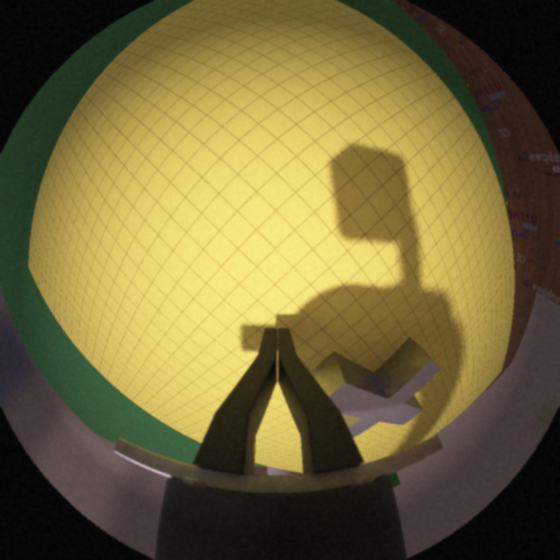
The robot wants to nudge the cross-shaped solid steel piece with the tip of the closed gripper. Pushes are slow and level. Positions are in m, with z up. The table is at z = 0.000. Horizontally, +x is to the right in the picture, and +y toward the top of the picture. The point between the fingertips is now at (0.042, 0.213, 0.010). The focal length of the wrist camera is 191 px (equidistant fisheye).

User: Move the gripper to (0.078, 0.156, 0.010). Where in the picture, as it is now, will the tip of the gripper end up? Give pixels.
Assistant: (330, 404)

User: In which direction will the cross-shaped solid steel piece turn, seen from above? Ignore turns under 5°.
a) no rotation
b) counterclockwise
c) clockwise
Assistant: b

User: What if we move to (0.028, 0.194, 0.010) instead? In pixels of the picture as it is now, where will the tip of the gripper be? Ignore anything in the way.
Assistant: (250, 369)

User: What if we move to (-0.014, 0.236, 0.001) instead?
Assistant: (169, 291)

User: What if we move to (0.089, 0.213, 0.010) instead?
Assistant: (367, 338)
